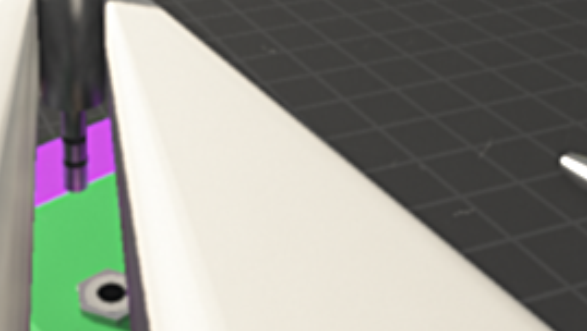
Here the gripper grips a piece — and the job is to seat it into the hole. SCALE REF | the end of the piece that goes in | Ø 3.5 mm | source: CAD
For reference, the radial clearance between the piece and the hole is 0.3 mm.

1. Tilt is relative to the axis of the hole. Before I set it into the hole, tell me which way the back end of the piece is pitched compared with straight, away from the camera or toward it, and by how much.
Away from the camera by 2.6°
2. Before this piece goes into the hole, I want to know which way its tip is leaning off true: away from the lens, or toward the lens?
Toward the lens
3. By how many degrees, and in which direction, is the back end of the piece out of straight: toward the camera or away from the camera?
2.6°, away from the camera
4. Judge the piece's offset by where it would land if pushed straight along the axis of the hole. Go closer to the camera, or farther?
Closer.
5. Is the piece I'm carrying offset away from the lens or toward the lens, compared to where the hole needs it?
It's offset away from the lens.
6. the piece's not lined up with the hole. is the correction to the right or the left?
to the right
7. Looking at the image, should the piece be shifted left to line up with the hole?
No
